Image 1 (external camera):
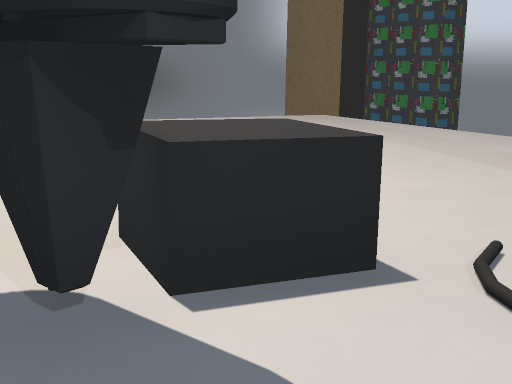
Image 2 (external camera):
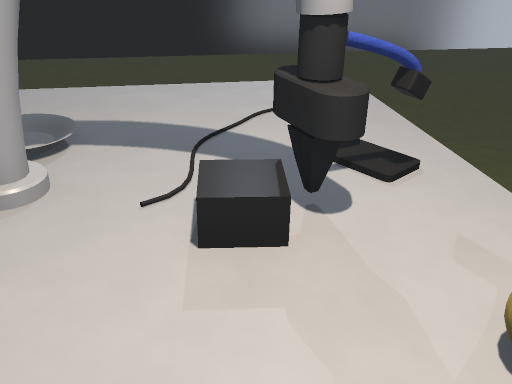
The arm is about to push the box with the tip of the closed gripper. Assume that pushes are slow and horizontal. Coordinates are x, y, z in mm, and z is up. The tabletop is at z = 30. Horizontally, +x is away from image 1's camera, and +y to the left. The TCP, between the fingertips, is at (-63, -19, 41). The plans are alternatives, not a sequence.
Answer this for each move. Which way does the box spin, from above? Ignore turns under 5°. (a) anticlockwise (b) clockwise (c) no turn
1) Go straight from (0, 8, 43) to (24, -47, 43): b
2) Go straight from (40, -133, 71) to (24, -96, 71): c
